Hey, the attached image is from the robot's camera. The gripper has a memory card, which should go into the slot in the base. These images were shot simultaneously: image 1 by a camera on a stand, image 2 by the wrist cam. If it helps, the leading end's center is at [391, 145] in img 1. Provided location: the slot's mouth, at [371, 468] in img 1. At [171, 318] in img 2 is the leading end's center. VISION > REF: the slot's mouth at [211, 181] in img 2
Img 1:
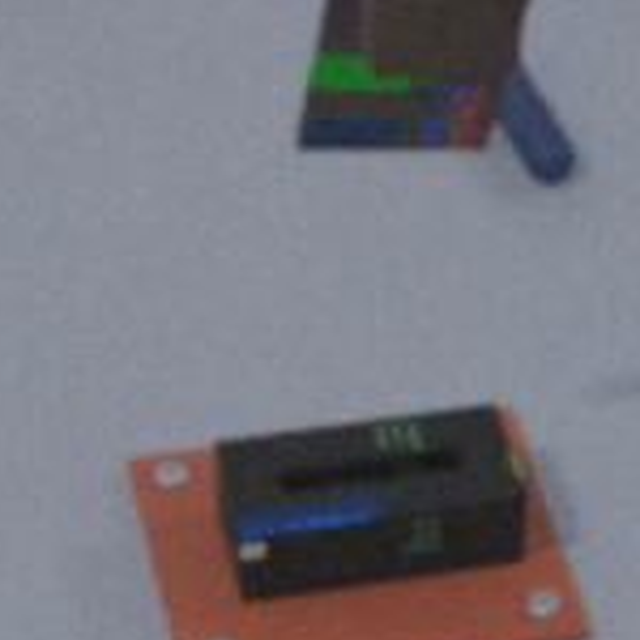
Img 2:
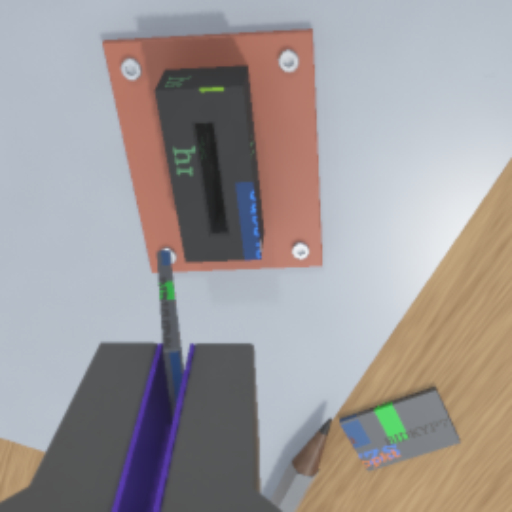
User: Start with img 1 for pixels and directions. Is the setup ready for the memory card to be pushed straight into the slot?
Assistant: No. Swing the memory card's rear end 8 degrees left and 10 degrees away from the camera, pivoting on its leading end. Turn it 3 degrees counterclockwise, as seen from its rear end. Shift the memory card 1.7 mm left and 0.7 mm towards the camera. Then push it straight in.
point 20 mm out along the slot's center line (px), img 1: [373, 363]
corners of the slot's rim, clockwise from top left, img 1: [276, 471], [458, 445], [464, 465], [282, 491]
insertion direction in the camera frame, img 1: [-0.09, 0.61, 0.79]
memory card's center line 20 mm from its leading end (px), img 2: [177, 381]
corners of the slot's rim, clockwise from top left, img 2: [194, 124], [212, 123], [227, 233], [211, 234]
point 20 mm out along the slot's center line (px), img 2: [201, 223]
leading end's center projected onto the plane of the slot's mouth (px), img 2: [209, 174]
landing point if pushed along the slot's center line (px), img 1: [383, 465]
